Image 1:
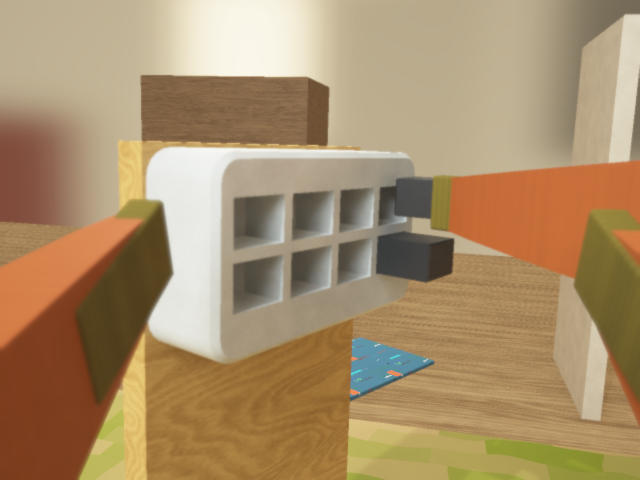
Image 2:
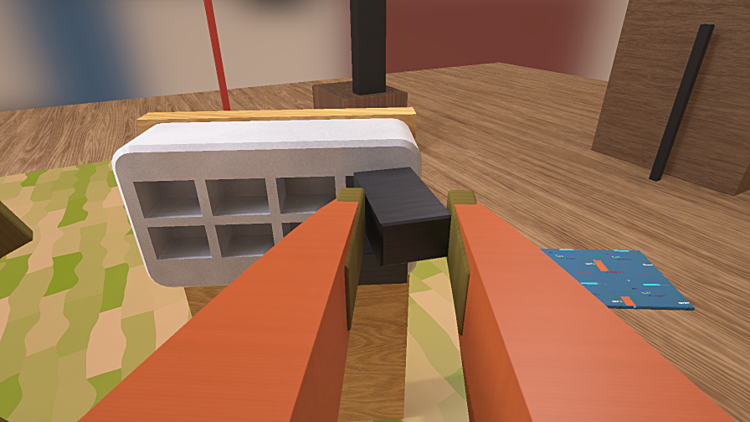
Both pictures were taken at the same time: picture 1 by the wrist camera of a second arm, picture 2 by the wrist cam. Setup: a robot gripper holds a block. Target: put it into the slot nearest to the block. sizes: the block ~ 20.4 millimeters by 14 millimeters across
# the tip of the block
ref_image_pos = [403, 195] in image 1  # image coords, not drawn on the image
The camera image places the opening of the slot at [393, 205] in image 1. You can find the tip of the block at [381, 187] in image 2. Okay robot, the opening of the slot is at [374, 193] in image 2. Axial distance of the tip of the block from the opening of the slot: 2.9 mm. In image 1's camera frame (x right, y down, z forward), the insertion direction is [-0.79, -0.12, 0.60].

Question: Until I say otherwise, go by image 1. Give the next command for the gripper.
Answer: Swing the block's rear end 10 deg toward the camera, pivoting on its tip. Shift the block 4 mm down in the image and 2 mm toward the camera. Then push it straight in.
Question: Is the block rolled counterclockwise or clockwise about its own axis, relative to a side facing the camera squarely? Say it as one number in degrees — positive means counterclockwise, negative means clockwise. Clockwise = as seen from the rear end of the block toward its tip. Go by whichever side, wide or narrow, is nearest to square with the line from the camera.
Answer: 5
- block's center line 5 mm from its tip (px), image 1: [416, 196]
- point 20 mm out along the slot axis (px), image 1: [440, 209]
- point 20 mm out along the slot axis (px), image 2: [377, 219]
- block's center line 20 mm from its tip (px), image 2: [397, 212]
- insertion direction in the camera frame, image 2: [-0.06, -0.47, 0.88]
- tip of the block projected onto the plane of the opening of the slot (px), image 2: [381, 183]
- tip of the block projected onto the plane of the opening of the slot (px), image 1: [397, 194]
